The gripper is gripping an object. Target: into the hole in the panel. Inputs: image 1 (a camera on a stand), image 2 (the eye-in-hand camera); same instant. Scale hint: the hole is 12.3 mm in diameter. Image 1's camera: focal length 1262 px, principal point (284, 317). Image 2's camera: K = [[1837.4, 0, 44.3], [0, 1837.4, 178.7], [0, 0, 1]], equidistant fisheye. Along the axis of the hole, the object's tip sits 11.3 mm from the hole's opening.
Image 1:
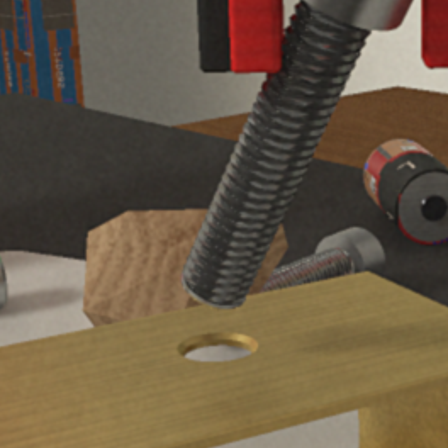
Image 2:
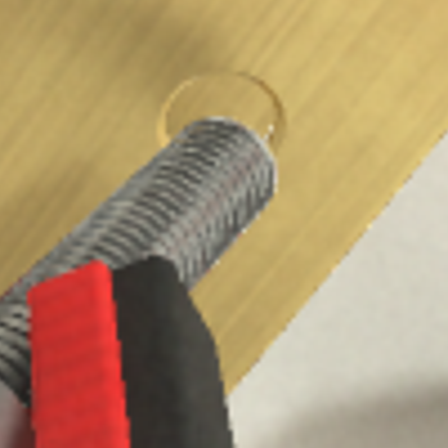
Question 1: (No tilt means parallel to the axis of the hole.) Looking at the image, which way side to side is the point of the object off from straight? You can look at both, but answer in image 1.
Left
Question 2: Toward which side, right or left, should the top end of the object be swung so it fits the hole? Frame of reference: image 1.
left
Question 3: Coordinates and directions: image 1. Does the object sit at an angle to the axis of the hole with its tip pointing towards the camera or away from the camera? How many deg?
Away, 20°
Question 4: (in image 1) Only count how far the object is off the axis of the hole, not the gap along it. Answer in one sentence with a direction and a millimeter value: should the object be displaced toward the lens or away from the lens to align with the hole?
It should be displaced 1.9 mm away from the lens.
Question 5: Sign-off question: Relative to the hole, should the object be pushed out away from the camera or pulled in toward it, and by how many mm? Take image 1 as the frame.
Out away from the camera, 1.9 mm
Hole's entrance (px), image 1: (217, 346)
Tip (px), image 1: (212, 288)
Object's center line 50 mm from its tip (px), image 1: (327, 32)
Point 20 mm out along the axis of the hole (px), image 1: (211, 235)
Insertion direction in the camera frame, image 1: [0.03, 0.94, 0.33]
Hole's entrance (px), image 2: (221, 127)
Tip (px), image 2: (226, 166)
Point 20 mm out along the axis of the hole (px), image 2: (242, 227)
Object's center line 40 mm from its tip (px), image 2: (42, 350)
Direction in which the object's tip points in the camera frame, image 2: [0.47, -0.40, 0.79]
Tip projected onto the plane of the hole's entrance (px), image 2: (215, 112)
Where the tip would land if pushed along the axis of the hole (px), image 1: (215, 350)
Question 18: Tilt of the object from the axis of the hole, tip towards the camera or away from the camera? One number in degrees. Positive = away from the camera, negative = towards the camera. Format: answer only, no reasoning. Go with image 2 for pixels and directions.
11
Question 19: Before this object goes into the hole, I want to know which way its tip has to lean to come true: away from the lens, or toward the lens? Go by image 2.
Toward the lens
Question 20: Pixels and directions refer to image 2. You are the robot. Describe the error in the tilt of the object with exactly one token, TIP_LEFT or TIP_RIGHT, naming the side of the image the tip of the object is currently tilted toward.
TIP_RIGHT
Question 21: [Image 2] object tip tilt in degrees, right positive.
27
